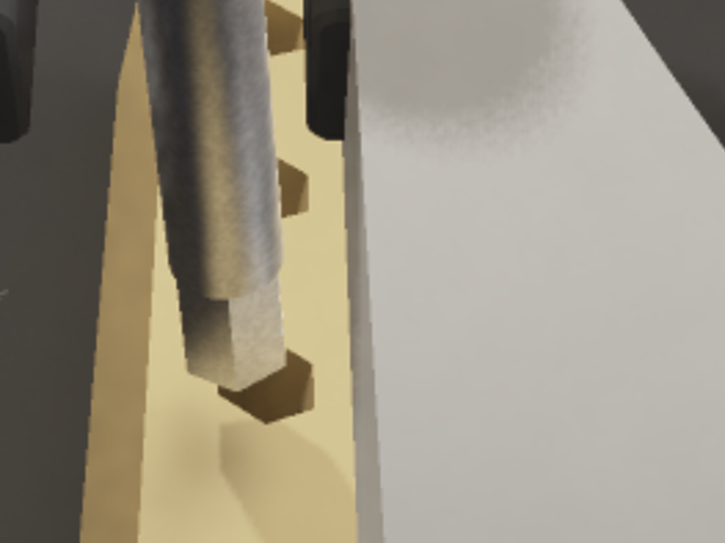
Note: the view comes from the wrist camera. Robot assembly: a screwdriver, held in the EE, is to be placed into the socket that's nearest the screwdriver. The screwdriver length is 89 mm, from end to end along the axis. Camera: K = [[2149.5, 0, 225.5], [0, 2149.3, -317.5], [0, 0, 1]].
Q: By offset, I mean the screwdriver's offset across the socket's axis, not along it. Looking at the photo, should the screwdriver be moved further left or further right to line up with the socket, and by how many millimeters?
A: Further right, 2.7 mm
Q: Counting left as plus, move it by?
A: -2.7 mm
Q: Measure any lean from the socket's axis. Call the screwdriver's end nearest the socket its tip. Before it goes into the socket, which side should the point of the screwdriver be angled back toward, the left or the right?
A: It should be angled back toward the left.
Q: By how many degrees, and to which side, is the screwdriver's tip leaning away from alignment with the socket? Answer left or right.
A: 15.3 degrees, right
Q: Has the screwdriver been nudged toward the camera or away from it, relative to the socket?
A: Toward it
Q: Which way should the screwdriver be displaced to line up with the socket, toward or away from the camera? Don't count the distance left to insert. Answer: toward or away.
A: away
